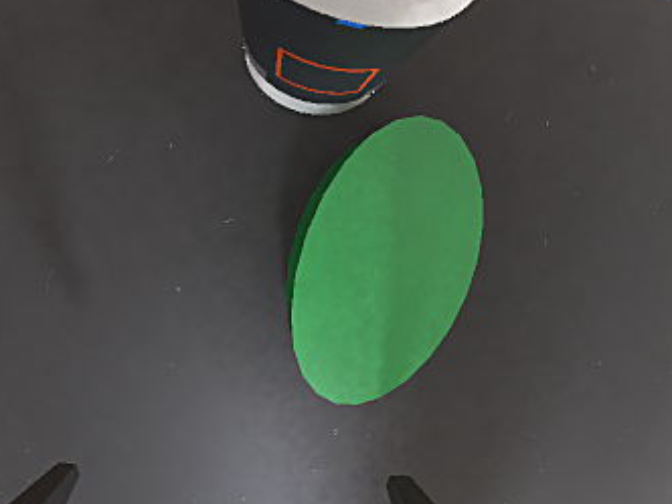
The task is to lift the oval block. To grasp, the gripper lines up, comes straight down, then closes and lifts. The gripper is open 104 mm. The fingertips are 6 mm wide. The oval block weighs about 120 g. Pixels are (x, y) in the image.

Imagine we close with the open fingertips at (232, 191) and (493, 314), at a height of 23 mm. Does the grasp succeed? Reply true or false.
true
